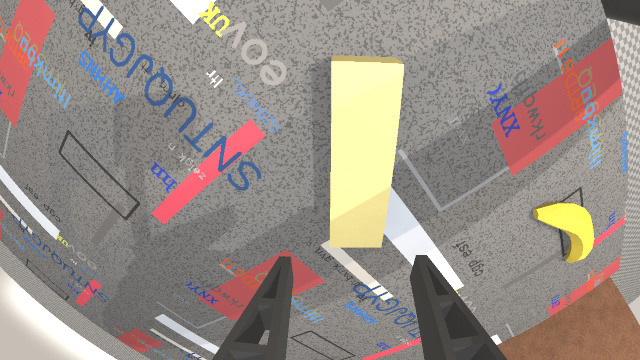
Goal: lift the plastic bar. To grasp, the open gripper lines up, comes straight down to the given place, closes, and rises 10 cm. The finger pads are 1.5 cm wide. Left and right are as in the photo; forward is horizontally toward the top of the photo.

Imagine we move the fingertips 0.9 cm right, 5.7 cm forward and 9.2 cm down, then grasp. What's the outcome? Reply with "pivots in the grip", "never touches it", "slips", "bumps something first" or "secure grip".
secure grip

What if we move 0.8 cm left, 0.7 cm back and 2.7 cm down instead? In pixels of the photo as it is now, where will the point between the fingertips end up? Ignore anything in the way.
[333, 236]

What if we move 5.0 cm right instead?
[462, 264]

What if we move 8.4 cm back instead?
[342, 352]

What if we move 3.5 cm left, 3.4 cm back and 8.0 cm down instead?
[293, 212]

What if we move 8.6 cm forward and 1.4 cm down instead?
[365, 47]

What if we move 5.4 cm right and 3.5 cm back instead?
[448, 307]

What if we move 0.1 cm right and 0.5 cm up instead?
[357, 277]

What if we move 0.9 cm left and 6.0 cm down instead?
[331, 189]
